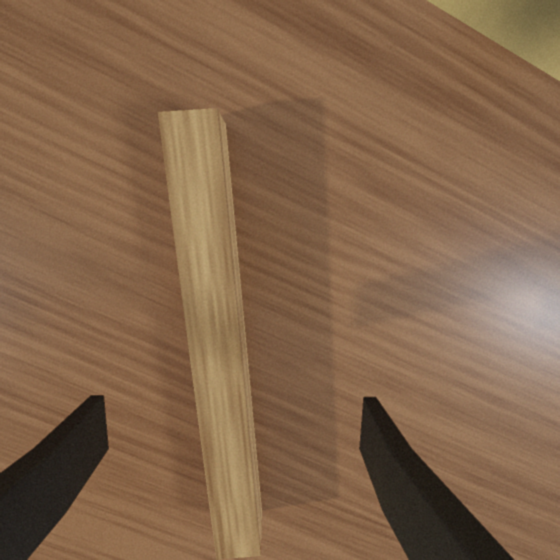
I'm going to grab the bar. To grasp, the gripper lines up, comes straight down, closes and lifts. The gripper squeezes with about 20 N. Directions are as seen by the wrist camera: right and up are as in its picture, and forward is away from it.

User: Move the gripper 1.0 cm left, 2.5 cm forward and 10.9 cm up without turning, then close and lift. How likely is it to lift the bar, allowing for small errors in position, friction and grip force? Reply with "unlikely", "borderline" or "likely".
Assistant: likely

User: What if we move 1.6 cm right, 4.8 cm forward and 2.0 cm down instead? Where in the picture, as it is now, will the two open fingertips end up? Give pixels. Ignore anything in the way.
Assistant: (194, 424) and (372, 424)
